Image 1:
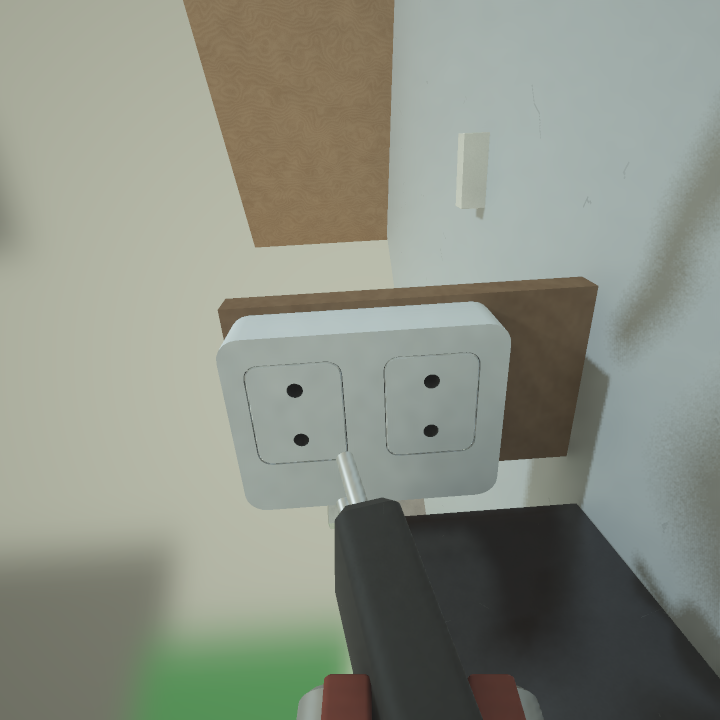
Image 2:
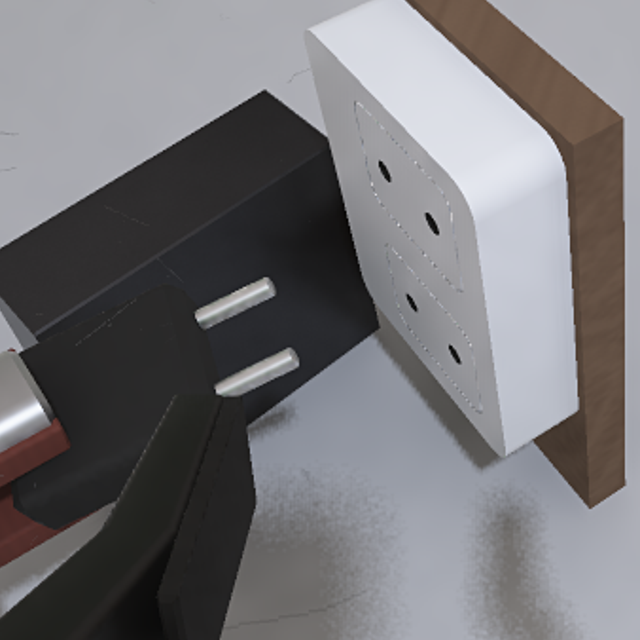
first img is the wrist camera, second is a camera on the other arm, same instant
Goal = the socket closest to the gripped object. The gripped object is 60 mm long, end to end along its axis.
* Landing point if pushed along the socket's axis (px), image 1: (342, 410)

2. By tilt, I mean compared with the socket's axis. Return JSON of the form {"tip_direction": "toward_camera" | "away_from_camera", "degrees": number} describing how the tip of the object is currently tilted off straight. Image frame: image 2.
{"tip_direction": "toward_camera", "degrees": 19}

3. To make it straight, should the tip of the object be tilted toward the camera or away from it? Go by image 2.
The tip should be tilted 19° away from the camera.
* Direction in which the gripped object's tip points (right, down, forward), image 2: [0.90, -0.43, 0.02]

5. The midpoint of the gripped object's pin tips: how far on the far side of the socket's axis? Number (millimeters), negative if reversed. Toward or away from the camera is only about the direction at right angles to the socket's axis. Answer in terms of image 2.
+10

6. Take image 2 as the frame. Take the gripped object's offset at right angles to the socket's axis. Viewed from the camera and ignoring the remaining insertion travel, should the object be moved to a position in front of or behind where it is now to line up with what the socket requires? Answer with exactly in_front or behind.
in_front
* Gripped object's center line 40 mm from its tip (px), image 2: (106, 405)
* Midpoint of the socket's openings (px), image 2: (407, 197)
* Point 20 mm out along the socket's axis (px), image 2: (322, 241)

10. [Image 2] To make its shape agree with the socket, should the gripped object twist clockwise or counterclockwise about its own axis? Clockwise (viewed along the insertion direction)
Counterclockwise
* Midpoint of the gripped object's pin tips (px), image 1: (343, 479)
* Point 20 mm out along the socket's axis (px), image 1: (292, 455)
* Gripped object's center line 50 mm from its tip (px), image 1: (411, 711)
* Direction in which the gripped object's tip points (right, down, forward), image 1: [-0.27, -0.62, 0.74]
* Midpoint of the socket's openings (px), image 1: (298, 416)
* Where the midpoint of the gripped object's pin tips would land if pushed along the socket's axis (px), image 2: (419, 247)
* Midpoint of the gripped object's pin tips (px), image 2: (283, 320)
